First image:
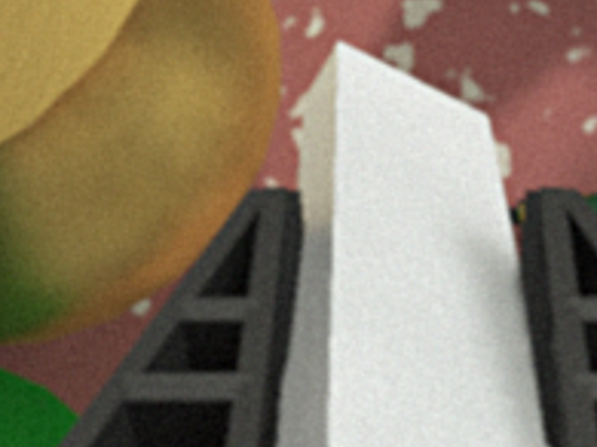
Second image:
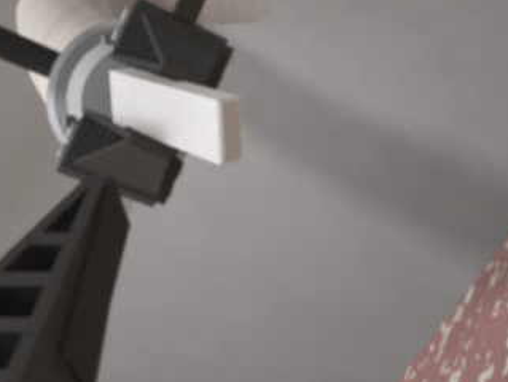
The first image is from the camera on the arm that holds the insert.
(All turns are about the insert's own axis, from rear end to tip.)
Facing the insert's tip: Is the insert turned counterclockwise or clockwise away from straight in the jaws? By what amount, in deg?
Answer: 29.8 degrees counterclockwise
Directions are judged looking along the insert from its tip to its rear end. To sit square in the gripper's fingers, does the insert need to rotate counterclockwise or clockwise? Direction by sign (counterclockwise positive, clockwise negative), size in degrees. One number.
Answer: -29.8
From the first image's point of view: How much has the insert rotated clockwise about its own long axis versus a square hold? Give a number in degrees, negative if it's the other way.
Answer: 29.8
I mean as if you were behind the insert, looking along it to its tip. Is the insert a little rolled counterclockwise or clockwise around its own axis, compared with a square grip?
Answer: Clockwise
